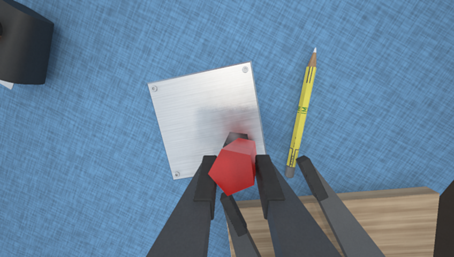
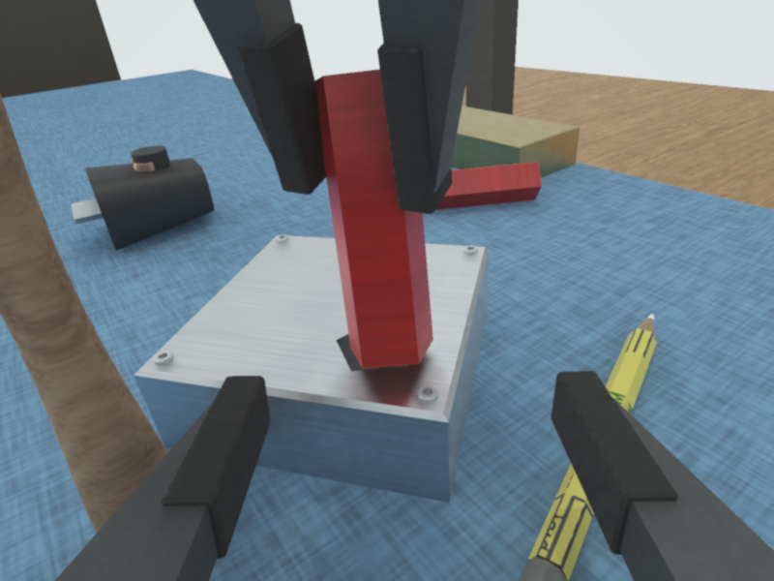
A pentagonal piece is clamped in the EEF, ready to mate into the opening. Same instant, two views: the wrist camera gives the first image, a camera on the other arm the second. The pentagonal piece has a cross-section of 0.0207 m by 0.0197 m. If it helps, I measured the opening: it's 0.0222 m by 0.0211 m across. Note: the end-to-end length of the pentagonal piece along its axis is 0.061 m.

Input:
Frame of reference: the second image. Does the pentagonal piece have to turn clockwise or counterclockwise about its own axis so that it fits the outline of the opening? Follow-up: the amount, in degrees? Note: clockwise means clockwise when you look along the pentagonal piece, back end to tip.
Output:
3 degrees counterclockwise
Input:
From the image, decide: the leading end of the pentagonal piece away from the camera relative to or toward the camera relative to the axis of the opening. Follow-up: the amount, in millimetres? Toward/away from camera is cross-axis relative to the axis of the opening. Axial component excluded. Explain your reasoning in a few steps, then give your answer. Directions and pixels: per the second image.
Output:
The second image: tip at x=391, y=349, opening at x=378, y=344
The first image: tip at x=244, y=150, opening at x=237, y=144
Let g be the gap along the axis, d the offset away from the second image's camera, and s the offset to the right in the second image
s ≈ 3.1 mm
In the second image it looks -1.4 mm out along the axis: 0.8 g + 0.6 d - 0.01 s = -1.4
In the first image it looks 4.6 mm out along the axis: 0.29 g - 0.83 d - 0.48 s = 4.6
Solving: g = 3.0 mm, d = -6.3 mm
So: 6.3 mm toward
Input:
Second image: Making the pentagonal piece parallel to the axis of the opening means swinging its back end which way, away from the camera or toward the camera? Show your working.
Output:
If it were straight, the pentagonal piece would be seen about 52° from end-on
It's seen about 65° from end-on
Its back end leans 65 - 52 = 13° away from the camera, so its tip points toward the camera
So: Toward
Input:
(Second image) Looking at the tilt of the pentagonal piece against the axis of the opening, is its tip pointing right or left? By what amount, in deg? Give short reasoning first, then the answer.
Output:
Tip at x=391, y=349
50 mm back along its center line: x=366, y=133
If it were straight, that would be at x=373, y=141
The difference has a component of 5.8 px left
At about 4.99 px/mm, that's 5.8 / 4.99 = 1.2 mm
Its back end leans asin(1.2 / 50) = 1° that way, so its tip points right
So: 1 degree right
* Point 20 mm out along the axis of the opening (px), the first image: x=237, y=153
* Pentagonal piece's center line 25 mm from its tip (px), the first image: x=241, y=156
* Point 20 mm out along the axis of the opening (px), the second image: x=371, y=276
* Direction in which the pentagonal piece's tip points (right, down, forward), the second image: [0.11, 0.94, 0.32]
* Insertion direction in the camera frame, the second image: [0.07, 0.85, 0.52]
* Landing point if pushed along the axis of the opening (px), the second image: x=392, y=359
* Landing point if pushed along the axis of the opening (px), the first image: x=244, y=149
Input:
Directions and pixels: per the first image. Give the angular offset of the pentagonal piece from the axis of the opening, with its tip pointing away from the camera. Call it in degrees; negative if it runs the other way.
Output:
+11
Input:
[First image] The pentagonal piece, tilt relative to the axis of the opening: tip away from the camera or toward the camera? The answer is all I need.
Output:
Away
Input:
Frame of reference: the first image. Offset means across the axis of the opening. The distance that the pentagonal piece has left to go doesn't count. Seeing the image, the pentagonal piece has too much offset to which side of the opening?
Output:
The right
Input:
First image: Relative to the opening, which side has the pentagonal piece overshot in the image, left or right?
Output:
Right
